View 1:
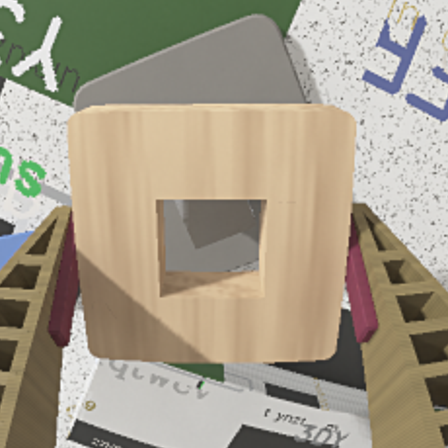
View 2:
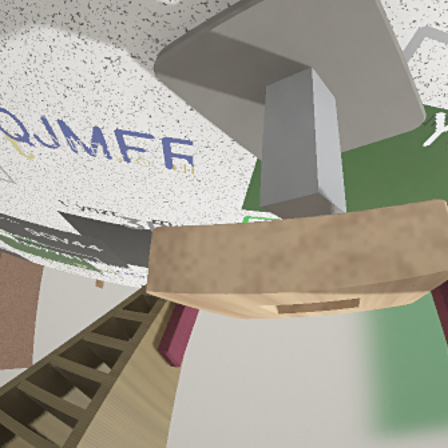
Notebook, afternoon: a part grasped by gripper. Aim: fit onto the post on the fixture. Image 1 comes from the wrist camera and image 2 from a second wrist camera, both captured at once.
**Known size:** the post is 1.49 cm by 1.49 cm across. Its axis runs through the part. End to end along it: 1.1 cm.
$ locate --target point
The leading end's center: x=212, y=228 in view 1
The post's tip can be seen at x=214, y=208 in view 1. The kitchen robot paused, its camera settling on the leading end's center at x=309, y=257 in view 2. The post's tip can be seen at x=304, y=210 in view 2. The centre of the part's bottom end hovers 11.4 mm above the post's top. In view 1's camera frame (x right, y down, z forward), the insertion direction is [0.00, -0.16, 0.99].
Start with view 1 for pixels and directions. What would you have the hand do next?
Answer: Roll the part 22° anticlockwise, as seen from its back end. Then push it straight on.
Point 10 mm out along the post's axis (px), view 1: x=215, y=223
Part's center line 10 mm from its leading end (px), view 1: x=211, y=248
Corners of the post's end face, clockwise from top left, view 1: x=170, y=190, x=233, y=165, x=257, y=226, x=195, y=249
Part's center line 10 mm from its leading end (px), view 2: x=312, y=302
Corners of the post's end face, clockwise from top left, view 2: x=259, y=206, x=318, y=192, x=346, y=213, x=293, y=225
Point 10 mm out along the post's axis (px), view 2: x=306, y=252
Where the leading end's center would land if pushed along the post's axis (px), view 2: x=307, y=209
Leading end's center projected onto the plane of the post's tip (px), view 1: x=211, y=210
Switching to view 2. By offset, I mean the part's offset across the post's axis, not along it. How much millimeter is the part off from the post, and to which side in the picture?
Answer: 0.7 mm to the right
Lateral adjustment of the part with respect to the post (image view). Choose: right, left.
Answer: Left
